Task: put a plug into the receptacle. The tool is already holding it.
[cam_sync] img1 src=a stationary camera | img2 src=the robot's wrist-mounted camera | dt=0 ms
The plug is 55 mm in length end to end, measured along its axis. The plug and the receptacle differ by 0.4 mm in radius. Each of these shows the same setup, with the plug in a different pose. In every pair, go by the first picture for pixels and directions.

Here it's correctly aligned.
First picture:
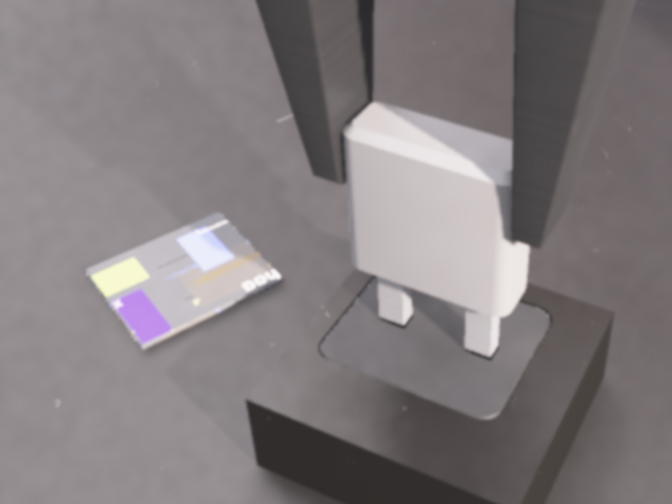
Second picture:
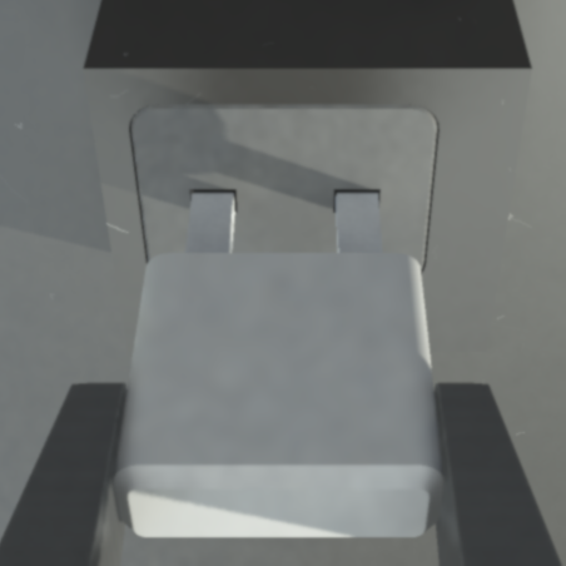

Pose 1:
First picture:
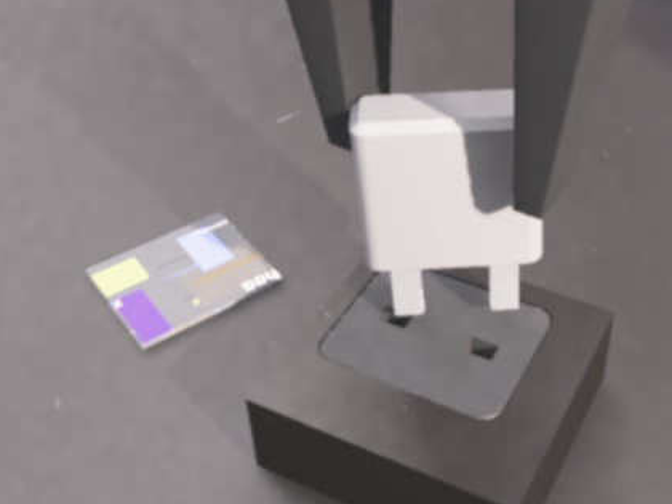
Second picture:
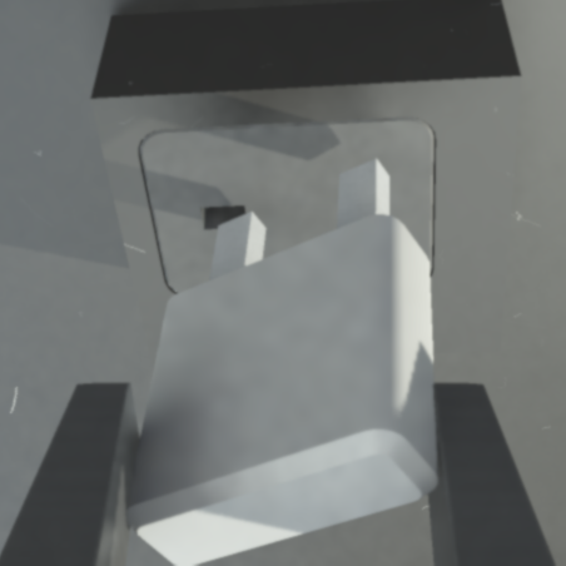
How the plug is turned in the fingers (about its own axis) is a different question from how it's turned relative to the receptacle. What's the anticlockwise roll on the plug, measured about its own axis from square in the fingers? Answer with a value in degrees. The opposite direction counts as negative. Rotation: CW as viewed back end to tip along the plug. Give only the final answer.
31

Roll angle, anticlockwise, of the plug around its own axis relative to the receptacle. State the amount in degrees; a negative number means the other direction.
28

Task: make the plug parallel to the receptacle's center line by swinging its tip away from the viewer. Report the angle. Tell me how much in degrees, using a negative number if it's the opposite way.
1

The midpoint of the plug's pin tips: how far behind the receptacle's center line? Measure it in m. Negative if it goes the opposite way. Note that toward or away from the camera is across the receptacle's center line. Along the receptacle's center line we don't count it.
0.0046

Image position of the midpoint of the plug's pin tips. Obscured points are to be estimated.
(457, 307)

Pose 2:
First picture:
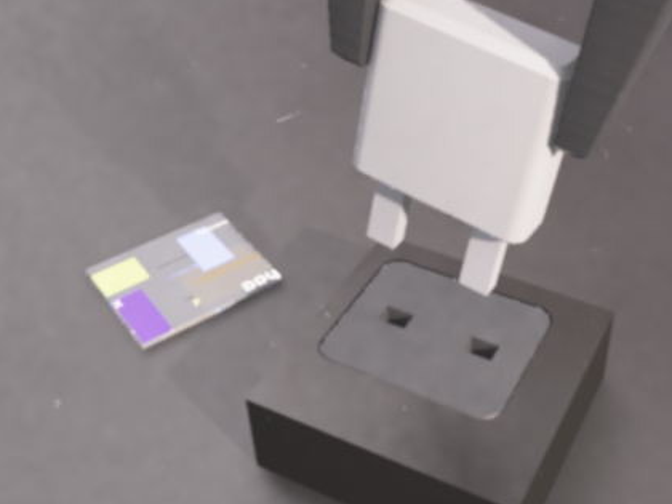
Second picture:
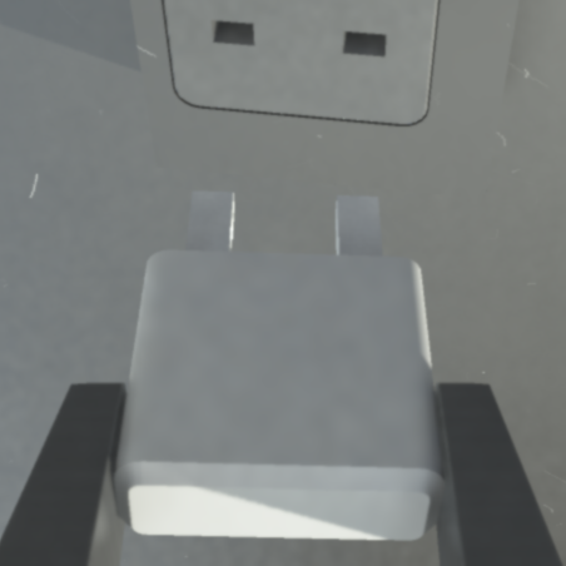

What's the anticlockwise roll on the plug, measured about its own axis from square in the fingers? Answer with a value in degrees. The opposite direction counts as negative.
-2

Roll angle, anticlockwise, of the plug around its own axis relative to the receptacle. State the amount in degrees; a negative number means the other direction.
-2

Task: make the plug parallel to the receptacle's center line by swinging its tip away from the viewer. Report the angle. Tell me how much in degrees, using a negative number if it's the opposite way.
3

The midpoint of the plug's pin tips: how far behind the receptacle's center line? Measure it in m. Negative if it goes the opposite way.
-0.0079

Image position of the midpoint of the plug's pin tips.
(429, 262)
